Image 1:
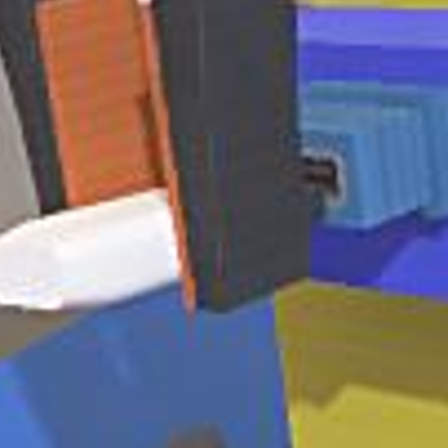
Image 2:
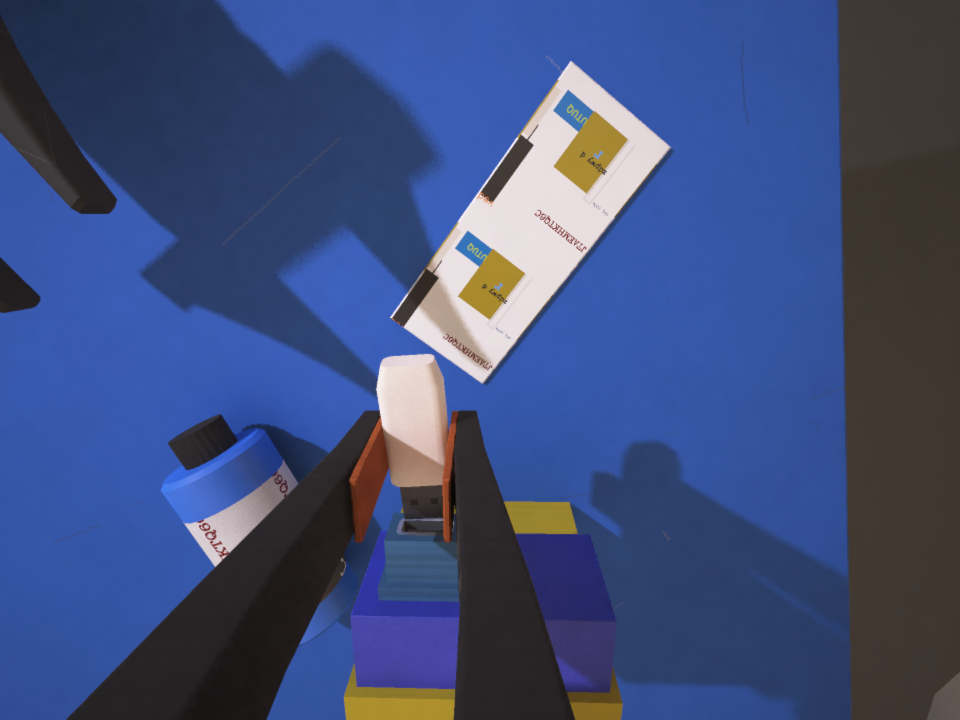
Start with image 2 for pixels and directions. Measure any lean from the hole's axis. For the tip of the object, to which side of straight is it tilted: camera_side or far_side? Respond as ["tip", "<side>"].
["tip", "far_side"]

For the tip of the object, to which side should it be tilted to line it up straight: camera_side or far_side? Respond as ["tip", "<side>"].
["tip", "camera_side"]

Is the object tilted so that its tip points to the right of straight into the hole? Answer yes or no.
yes

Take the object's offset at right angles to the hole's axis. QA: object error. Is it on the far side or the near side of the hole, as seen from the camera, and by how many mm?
Far side, 2 mm

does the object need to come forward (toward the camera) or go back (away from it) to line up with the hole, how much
forward, 2 mm
